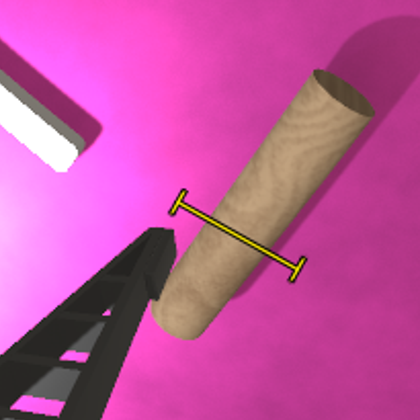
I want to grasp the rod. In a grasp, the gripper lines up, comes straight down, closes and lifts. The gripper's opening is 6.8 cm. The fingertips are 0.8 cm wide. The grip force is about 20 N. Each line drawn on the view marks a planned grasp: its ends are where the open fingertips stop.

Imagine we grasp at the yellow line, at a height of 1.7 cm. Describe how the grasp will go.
It's held firmly, and lifts cleanly.
